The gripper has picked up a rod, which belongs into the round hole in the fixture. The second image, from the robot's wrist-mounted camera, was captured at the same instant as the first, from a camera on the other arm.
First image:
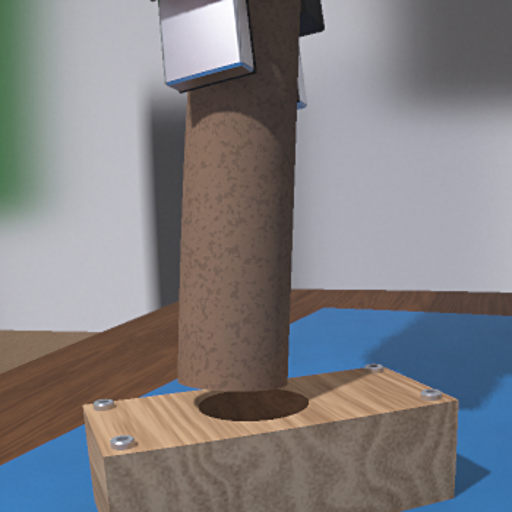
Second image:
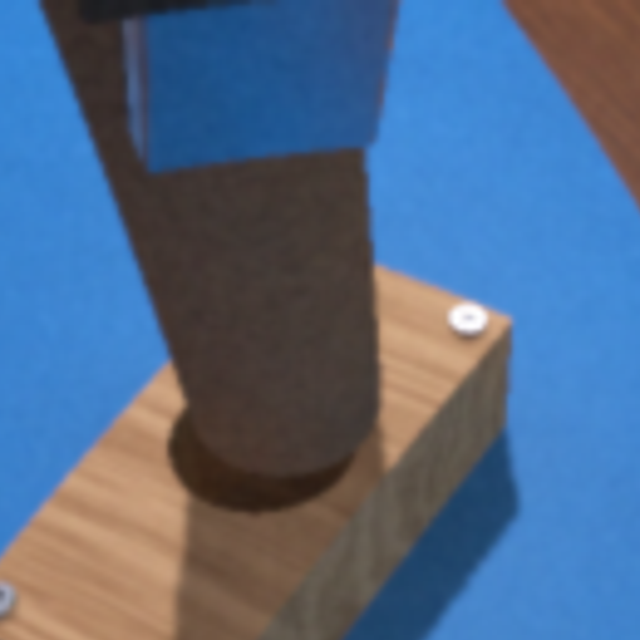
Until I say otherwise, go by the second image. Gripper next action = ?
Tilt the rod's top 8° away from the camera, pivoting on its tip. Shift the rod 4.6 mm left and 2.7 mm towards the camera. Then push it straight in.
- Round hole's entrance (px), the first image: [253, 403]
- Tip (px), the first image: [232, 382]
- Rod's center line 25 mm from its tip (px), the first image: [235, 289]
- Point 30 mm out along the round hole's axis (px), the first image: [248, 294]
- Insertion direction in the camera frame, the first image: [0.03, 0.97, 0.22]
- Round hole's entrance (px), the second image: [262, 438]
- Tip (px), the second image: [284, 396]
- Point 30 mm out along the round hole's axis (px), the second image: [234, 310]
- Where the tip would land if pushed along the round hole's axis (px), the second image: [289, 421]
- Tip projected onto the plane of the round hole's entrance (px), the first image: [233, 404]
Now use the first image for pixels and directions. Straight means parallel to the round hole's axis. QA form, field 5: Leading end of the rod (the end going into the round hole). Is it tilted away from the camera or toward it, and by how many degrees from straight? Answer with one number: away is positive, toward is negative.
-6°
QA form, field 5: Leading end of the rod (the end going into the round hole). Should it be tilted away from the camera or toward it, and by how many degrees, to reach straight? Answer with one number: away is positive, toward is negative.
6°
